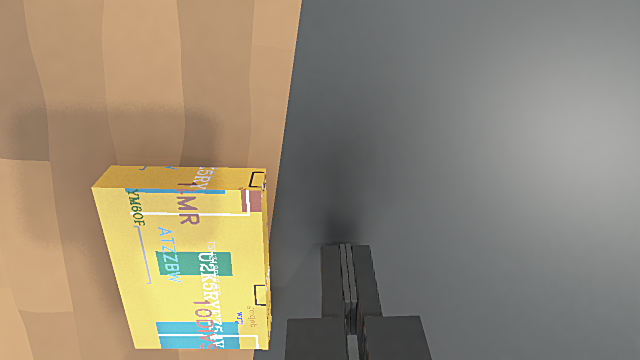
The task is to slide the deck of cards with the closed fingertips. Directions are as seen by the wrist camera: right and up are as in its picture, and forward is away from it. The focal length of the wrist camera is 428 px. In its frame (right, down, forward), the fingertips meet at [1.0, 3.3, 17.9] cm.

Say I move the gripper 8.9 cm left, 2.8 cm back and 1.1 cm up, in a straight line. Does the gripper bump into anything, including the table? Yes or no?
Yes

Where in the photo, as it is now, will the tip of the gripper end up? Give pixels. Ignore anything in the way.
[98, 244]

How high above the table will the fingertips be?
2.6 cm
